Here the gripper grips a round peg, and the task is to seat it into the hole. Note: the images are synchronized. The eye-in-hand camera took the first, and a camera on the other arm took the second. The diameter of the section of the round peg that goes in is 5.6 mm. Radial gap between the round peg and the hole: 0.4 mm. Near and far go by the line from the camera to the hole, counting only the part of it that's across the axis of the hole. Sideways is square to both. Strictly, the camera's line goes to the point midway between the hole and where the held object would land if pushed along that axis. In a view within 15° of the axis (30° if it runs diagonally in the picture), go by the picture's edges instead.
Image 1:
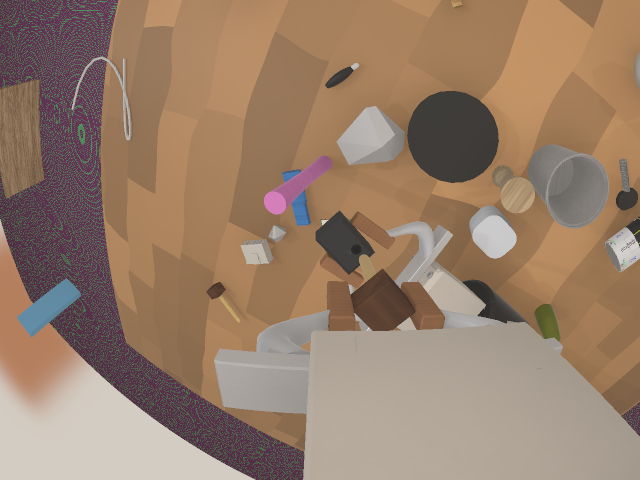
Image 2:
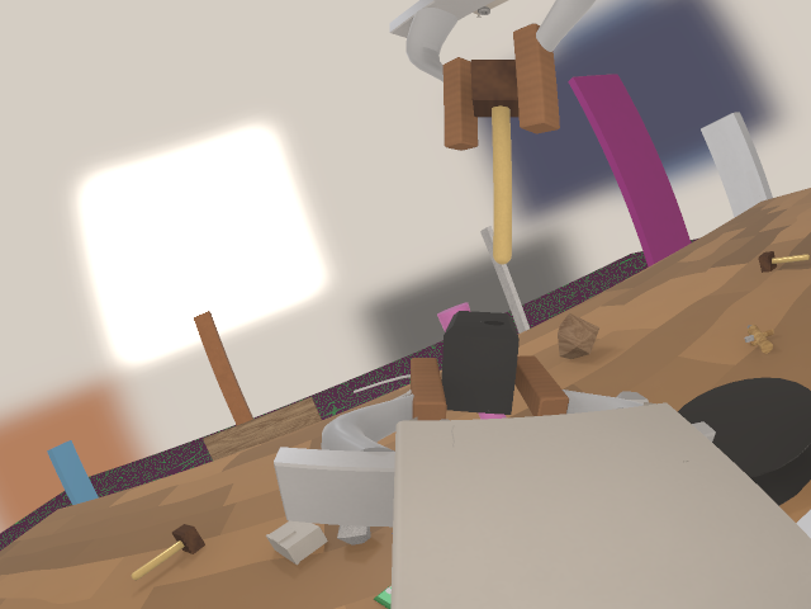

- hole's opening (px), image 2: (494, 323)
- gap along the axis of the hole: 18 mm
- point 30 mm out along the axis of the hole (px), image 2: (499, 223)
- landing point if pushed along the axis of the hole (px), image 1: (358, 248)

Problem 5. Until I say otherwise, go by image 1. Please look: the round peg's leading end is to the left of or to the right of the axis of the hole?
right

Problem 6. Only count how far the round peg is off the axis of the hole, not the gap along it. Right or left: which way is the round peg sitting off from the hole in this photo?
right
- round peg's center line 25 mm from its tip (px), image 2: (502, 180)
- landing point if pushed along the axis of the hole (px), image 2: (498, 323)
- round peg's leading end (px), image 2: (502, 264)

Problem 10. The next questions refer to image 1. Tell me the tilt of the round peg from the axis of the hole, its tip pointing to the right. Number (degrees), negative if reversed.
1
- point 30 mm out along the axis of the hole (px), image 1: (363, 265)
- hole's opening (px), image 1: (356, 249)
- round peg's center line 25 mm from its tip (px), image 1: (370, 274)
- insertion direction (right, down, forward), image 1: [-0.01, -0.24, 0.97]
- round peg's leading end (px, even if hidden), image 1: (363, 257)
